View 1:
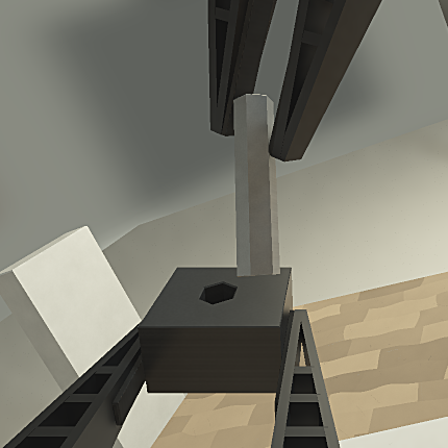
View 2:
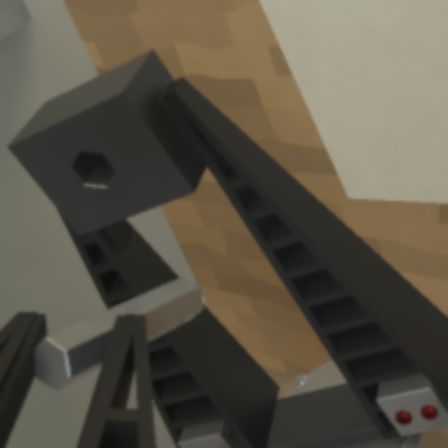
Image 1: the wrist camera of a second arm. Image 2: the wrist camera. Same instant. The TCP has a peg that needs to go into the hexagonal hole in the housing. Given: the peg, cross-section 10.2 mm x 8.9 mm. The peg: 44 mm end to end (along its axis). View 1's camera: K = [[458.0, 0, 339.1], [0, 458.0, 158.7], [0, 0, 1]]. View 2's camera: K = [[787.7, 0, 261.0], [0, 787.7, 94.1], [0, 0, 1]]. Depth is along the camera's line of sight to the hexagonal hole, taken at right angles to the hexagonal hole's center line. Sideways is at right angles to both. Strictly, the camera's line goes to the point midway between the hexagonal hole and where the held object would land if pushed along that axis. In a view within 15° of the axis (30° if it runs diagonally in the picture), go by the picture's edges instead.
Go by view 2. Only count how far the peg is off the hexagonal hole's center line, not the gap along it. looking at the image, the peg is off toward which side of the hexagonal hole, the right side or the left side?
the right side
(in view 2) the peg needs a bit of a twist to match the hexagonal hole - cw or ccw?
ccw
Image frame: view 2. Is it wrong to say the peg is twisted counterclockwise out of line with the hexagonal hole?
Yes
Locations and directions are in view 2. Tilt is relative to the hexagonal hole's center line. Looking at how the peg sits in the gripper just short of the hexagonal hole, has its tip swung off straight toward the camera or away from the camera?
Its tip has swung 14° away from the camera.
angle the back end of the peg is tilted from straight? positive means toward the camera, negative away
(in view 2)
+14°
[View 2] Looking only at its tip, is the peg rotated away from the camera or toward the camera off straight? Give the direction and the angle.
Away from the camera, 14°
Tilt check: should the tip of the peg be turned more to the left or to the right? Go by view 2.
left
